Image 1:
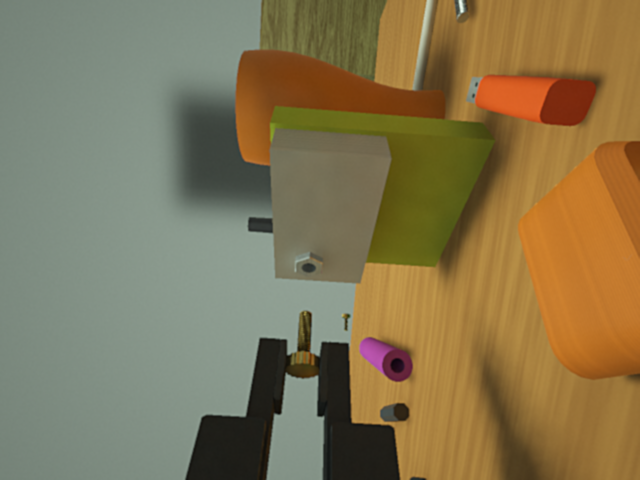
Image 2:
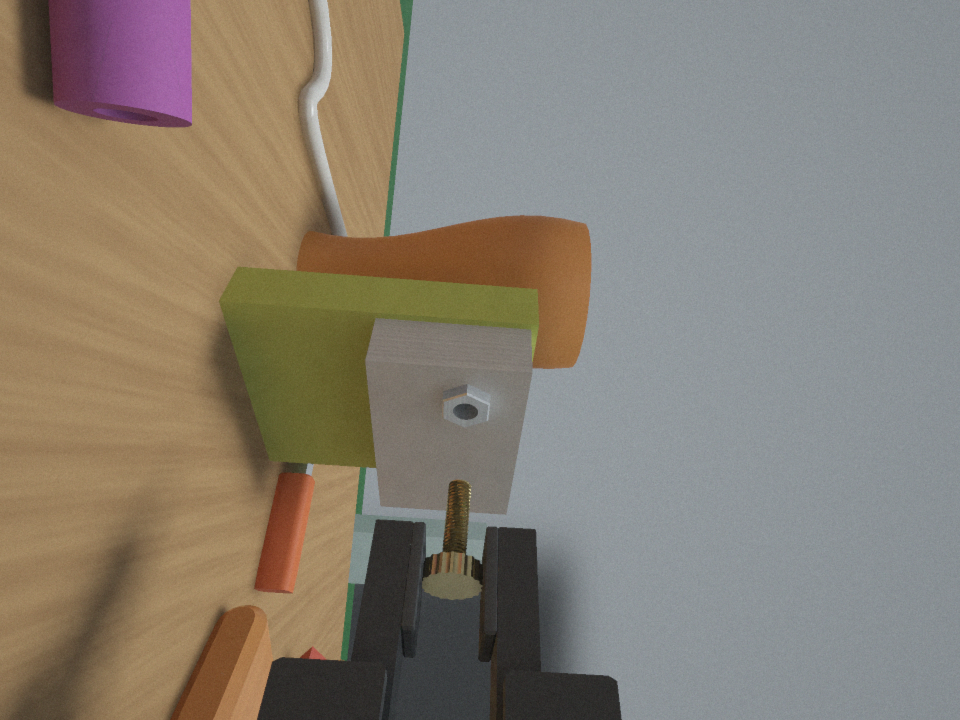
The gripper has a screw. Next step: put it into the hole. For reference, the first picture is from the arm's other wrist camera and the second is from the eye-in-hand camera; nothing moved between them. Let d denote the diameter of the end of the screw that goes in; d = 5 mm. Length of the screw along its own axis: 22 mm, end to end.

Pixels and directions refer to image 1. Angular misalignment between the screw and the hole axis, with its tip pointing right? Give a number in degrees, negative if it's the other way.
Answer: -0.6
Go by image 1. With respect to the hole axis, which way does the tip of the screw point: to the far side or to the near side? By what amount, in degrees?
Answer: 0.0°
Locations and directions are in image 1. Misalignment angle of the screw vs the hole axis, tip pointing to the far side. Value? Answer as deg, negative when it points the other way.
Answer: 0.0
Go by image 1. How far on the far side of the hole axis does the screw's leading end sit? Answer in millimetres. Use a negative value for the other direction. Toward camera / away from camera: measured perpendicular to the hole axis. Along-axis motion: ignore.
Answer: 2
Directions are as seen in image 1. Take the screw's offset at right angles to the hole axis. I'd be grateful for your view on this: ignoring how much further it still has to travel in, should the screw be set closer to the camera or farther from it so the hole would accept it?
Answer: closer
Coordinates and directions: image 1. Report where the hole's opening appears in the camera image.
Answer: [308, 268]
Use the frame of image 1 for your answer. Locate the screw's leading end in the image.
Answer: [305, 313]
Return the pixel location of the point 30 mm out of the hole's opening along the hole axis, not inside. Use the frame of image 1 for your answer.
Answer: [304, 330]
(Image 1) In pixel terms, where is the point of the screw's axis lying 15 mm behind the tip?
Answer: [303, 350]
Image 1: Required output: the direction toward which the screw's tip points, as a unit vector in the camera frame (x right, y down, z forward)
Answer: [0.02, -0.70, 0.71]
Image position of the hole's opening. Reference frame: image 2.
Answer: [465, 411]
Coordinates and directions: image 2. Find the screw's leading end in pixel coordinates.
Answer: [459, 485]
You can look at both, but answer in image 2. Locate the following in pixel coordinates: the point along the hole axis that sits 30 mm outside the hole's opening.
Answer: [457, 523]
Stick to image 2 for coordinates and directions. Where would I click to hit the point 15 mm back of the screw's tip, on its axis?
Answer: [454, 550]
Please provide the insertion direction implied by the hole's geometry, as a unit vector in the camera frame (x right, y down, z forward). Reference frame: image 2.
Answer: [0.03, -0.70, 0.71]
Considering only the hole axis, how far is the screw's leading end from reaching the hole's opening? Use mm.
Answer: 22 mm
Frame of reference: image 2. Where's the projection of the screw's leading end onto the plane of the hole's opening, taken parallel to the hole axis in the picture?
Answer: [465, 407]
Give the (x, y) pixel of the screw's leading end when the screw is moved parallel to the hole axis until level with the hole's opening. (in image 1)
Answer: [308, 270]
